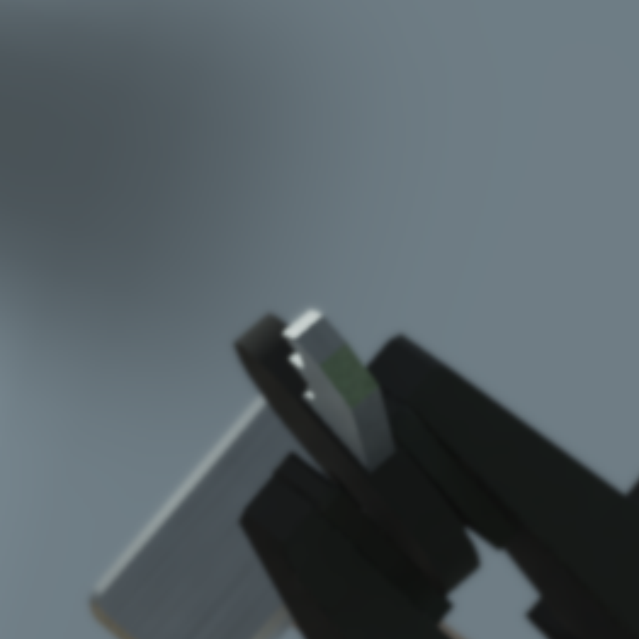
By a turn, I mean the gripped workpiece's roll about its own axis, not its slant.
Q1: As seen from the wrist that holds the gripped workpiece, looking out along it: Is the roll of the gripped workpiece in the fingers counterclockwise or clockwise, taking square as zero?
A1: counterclockwise
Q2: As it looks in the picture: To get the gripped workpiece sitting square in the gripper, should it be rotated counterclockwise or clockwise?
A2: counterclockwise
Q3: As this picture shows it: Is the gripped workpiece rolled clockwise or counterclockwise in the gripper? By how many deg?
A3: clockwise, 9°
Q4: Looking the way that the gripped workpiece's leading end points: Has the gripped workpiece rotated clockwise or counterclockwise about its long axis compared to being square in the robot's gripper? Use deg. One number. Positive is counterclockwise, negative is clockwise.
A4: +9
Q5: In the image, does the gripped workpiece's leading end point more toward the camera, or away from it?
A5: toward
